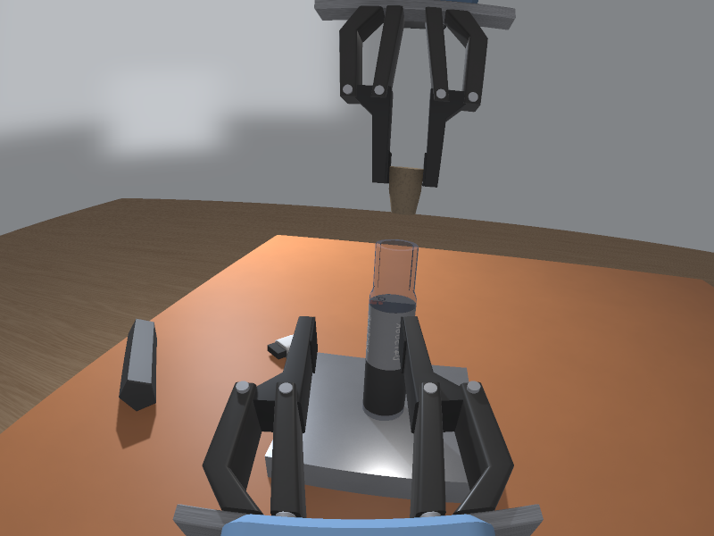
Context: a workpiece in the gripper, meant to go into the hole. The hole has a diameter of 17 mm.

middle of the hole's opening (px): [397, 244]
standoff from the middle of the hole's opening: 15.8 mm
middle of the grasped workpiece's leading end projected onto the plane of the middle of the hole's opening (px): [401, 242]
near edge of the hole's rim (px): [396, 249]
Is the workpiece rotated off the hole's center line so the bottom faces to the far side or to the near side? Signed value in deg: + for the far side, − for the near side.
-2
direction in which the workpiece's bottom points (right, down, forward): [-0.05, 0.96, 0.29]
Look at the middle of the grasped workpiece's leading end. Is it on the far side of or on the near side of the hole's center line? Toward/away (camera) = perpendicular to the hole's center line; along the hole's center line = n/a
far side
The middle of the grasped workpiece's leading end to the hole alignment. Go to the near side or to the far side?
near side
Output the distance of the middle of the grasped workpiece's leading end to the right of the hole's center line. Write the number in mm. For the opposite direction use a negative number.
2.0
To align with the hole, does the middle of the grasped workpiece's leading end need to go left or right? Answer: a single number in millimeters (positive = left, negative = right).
2.0
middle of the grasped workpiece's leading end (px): [403, 212]
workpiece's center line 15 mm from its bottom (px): [405, 183]
